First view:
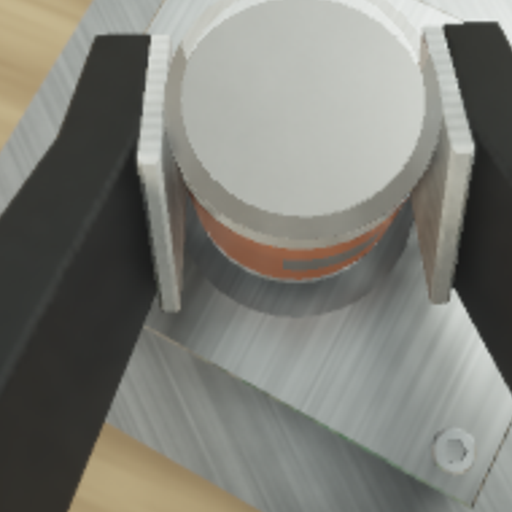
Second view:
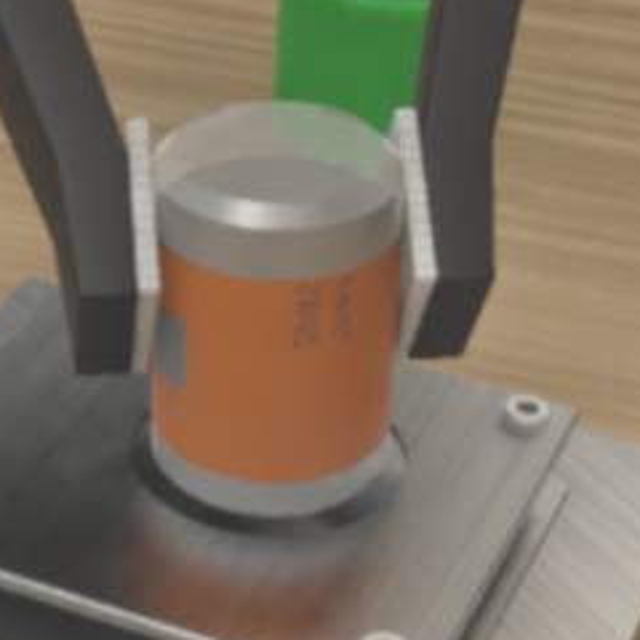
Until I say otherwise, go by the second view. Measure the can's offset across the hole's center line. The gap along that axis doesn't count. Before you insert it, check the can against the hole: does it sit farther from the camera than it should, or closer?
Closer
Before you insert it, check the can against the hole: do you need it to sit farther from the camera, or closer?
Farther
